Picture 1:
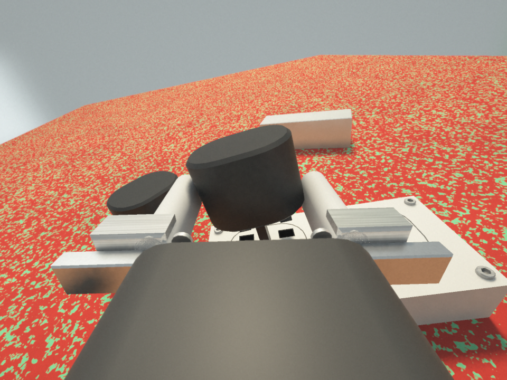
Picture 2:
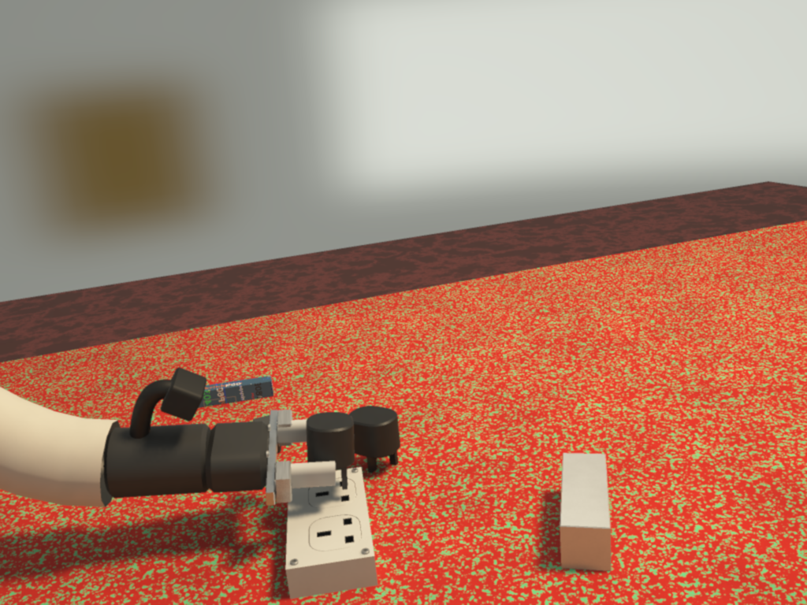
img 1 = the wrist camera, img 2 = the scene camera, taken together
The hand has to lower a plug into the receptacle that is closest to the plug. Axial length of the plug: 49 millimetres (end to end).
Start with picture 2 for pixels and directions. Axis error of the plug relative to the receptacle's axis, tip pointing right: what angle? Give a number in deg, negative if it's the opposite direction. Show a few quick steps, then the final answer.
Tip at [331, 483]
30 mm back along its center line: [330, 445]
If it were straight, that would be at [326, 447]
The difference has a component of 3.9 px right
At about 1.35 px/mm, that's 3.9 / 1.35 = 2.9 mm
Its back end leans asin(2.9 / 30) = 6° that way, so its tip points left
So: -6
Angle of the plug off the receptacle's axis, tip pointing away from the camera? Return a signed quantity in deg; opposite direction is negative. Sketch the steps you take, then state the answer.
If it were straight, the plug would be seen about 61° from end-on
It's seen about 67° from end-on
Its back end leans 67 - 61 = 6° farther from the camera, so its tip points closer to the camera
So: -6
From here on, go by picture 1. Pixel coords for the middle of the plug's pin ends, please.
[266, 236]
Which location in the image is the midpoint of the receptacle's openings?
[267, 249]
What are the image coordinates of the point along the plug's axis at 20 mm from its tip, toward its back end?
[256, 203]
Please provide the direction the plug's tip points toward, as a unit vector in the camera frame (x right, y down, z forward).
[0.28, 0.85, 0.45]
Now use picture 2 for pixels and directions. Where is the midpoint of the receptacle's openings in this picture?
[332, 492]
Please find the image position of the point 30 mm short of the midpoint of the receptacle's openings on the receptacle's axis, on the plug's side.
[327, 457]
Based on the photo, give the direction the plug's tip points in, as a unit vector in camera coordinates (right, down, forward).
[0.01, 0.99, 0.17]
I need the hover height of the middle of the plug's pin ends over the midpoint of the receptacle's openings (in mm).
8.4
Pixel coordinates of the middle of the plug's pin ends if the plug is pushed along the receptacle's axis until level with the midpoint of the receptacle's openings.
[332, 492]
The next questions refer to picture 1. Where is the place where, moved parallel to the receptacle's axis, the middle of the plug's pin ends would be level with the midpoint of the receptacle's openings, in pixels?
[269, 248]
